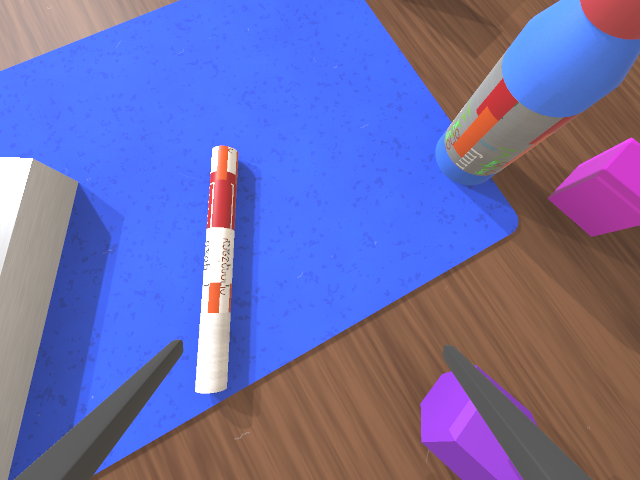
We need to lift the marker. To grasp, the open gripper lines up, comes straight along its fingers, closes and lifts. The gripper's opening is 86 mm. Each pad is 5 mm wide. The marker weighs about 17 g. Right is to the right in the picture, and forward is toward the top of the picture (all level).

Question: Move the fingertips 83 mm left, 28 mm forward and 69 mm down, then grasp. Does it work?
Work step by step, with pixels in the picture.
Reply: Open fingertips: (95, 278) and (245, 281)
Their height above the table: 9 mm
Way in: clear.
The fingers overlap it by 9 mm from their tips.
Width at the pads: 16 mm
Once gripped, the pads press on it about 15° from head-on.
Weight: about 17 g
Center of mass: (219, 260)
The pads can hold that.
Answer: Yes

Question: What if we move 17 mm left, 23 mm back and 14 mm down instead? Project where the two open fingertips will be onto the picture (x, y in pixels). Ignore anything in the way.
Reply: (145, 407) and (385, 411)

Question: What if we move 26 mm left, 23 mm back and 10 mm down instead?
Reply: (113, 411) and (362, 416)

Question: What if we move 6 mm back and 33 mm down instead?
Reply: (214, 350) and (412, 354)

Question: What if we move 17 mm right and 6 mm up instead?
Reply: (230, 348) and (505, 353)

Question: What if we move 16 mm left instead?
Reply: (132, 345) and (394, 350)

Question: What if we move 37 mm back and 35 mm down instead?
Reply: (210, 426) and (414, 429)

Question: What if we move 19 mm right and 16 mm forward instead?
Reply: (242, 295) and (492, 301)

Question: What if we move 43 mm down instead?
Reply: (223, 332) and (404, 336)
